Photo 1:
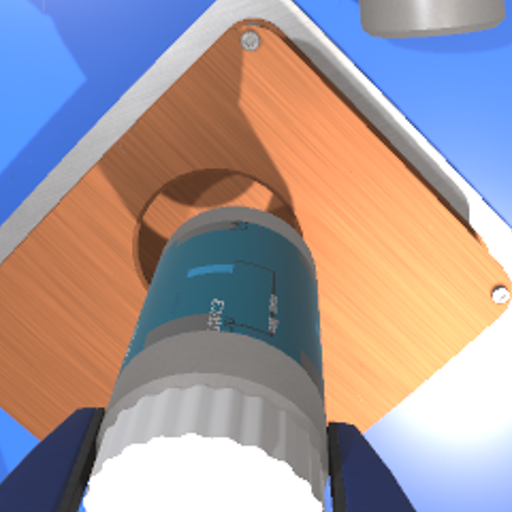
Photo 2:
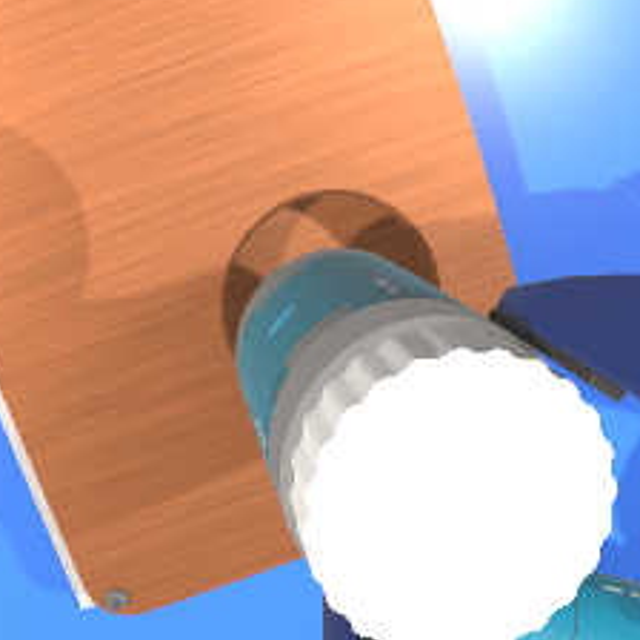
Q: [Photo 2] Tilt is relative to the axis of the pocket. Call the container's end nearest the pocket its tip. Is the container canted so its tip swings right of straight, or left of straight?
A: Right
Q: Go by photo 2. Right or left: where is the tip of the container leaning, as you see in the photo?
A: right
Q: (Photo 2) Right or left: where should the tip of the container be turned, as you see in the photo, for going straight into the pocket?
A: left
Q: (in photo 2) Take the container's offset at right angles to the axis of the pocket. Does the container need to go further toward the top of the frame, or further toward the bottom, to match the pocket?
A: Further toward the top
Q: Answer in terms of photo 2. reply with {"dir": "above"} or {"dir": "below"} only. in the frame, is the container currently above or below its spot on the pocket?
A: {"dir": "below"}
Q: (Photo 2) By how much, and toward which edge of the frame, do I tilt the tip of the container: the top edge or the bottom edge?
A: 2° toward the top edge
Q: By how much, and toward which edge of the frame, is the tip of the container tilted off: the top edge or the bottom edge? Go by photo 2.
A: 2° toward the bottom edge
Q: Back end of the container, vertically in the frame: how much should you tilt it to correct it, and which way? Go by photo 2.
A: 2°, down
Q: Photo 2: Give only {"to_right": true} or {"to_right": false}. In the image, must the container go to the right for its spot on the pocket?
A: {"to_right": true}
